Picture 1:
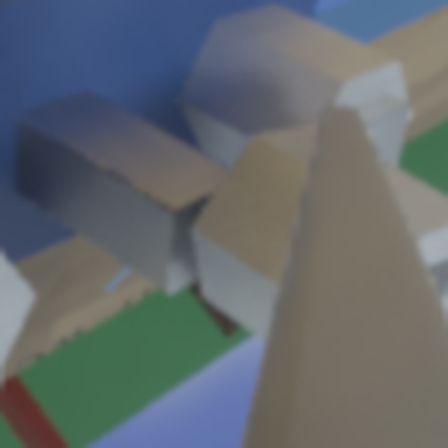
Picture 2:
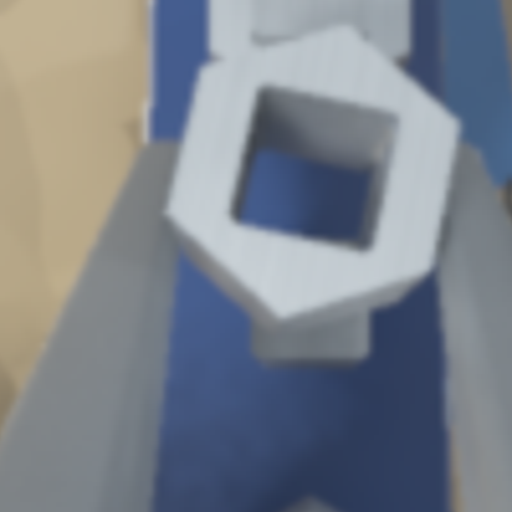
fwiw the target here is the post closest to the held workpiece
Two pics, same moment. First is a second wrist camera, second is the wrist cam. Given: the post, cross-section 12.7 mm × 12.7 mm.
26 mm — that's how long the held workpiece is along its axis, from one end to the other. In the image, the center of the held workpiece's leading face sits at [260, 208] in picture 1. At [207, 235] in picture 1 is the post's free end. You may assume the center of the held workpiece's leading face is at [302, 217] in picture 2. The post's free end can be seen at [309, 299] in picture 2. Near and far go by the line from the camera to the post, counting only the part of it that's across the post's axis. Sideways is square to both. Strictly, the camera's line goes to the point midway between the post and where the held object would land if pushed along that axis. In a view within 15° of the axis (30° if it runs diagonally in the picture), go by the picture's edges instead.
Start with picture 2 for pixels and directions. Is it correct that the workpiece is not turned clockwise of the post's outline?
No

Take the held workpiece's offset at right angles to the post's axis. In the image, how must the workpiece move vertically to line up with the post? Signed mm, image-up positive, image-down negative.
-8.9 mm

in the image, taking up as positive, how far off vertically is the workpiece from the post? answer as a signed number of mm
+8.9 mm
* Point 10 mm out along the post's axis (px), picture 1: [266, 271]
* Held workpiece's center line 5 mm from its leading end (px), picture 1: [289, 226]
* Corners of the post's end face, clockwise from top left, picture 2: [252, 241], [367, 241], [368, 357], [251, 357]
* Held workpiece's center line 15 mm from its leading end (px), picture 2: [309, 191]
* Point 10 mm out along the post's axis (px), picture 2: [310, 289]
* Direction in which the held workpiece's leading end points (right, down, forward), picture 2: [-0.05, 0.18, 0.98]
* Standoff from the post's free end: 0.7 mm
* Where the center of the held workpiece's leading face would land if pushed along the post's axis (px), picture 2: [302, 219]
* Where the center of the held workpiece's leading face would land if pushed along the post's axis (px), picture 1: [256, 206]
